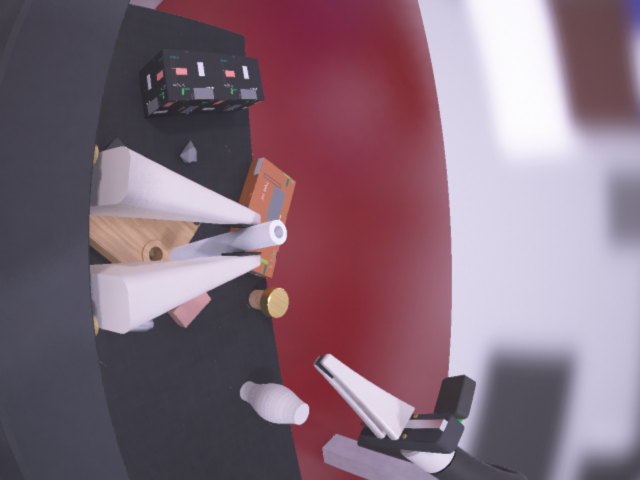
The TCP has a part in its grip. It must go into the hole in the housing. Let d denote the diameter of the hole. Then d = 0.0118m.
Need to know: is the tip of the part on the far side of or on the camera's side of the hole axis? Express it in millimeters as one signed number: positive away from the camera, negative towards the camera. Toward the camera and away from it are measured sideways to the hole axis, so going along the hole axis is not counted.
+0.4
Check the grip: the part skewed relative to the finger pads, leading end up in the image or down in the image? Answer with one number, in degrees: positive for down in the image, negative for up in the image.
+8
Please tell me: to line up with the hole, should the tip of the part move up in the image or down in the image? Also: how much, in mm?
Down, 0.6 mm
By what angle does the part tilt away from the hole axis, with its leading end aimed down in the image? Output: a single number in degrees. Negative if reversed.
+8
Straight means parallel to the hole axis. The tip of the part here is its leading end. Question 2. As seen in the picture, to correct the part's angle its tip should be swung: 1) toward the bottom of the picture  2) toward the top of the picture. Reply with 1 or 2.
2
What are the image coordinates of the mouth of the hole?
(155, 254)
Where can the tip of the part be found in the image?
(177, 255)
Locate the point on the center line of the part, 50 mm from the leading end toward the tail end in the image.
(220, 245)
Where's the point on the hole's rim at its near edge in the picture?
(148, 254)
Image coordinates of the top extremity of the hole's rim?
(156, 246)
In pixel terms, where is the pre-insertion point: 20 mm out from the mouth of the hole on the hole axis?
(167, 255)
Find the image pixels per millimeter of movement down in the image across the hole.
1.4
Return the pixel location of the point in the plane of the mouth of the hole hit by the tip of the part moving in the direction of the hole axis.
(156, 253)
